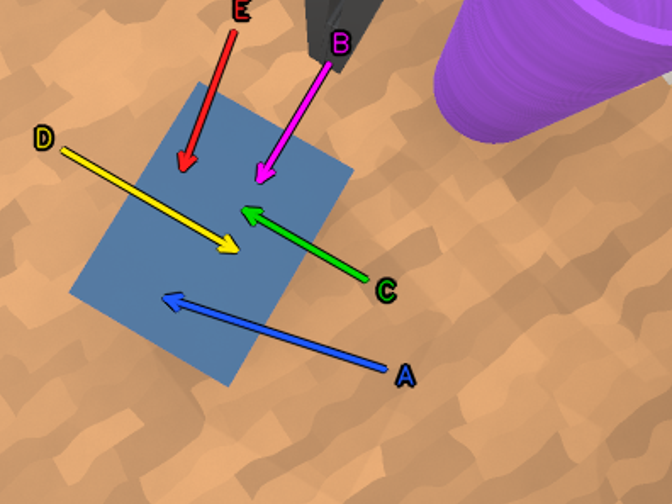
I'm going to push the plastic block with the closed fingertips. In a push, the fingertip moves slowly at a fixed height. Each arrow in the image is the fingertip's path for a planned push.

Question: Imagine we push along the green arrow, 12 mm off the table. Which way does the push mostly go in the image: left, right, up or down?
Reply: left

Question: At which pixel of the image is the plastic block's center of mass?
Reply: (220, 239)

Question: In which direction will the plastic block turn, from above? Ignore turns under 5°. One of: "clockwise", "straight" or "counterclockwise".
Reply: counterclockwise
